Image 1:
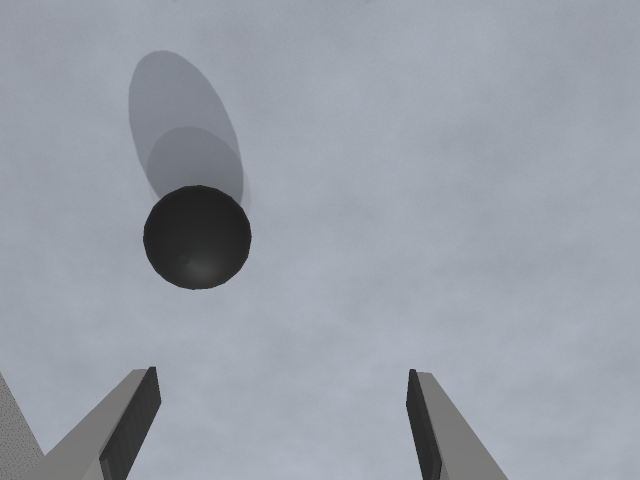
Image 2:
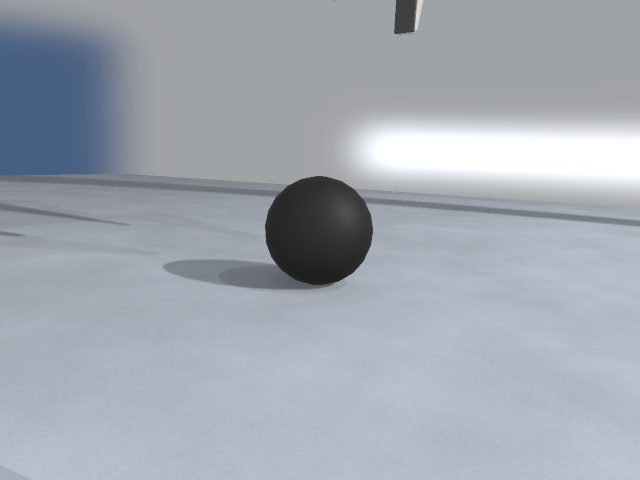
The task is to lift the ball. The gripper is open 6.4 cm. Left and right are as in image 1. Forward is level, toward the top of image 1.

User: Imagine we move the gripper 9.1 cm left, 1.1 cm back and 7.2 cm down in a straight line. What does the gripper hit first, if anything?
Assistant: Nothing
